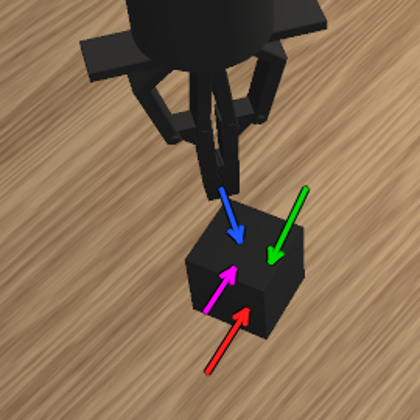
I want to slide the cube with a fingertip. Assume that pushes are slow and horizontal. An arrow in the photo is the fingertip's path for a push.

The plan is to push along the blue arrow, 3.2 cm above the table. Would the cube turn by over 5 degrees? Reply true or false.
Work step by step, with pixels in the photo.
The push goes from [221, 189] to [239, 240].
In the photo, it goes mostly down.
The center of mass is at [247, 269]. Projected to the push's height, it's at [246, 258].
The push's line passes through the center of mass.
Pushing down, through the center of mass, slides it with almost no turn.
Answer: false
